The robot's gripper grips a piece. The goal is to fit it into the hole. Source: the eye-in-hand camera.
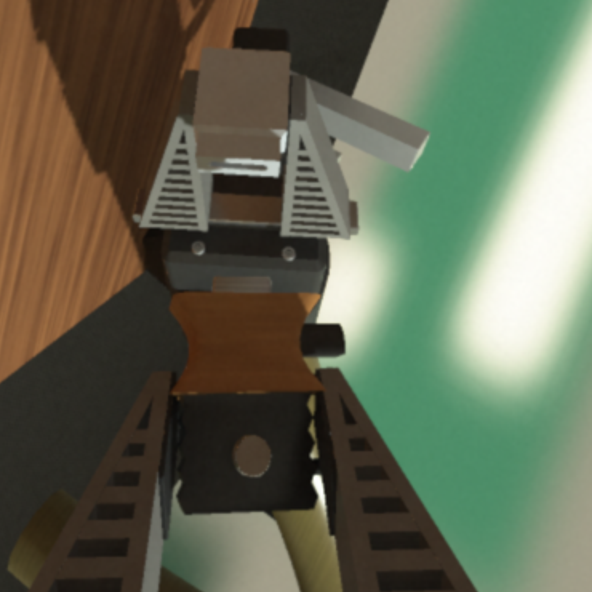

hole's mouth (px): x=237, y=166
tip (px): x=241, y=277
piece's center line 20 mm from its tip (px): x=243, y=368
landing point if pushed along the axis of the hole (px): x=249, y=167
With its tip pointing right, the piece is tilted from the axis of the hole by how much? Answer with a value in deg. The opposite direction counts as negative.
-5
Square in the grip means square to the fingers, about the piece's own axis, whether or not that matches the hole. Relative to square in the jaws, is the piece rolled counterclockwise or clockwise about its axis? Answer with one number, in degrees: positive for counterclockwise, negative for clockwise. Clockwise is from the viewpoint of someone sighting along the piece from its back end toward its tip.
-9
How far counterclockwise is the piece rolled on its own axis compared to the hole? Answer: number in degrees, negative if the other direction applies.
-9
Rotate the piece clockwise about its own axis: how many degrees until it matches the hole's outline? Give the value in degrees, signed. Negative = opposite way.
-9
